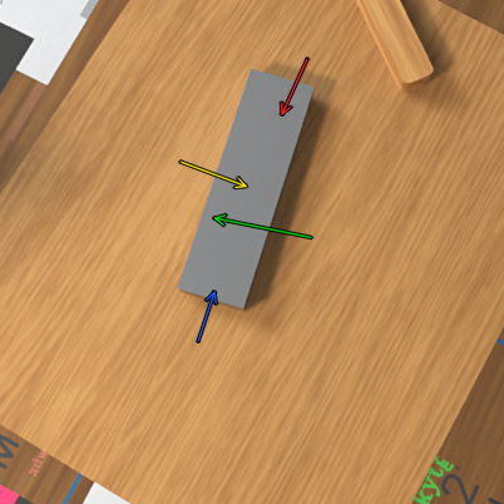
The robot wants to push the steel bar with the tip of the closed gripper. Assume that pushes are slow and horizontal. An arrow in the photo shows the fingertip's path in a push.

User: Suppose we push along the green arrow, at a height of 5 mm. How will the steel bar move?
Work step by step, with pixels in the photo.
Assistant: The push goes from [311, 237] to [214, 218].
In the photo, it goes mostly left.
The center of mass is at [248, 188].
The push's line passes below the center of mass.
Pushing left, below the center of mass, turns it clockwise.
Answer: It slides, and turns clockwise by about 35° (seen from above).
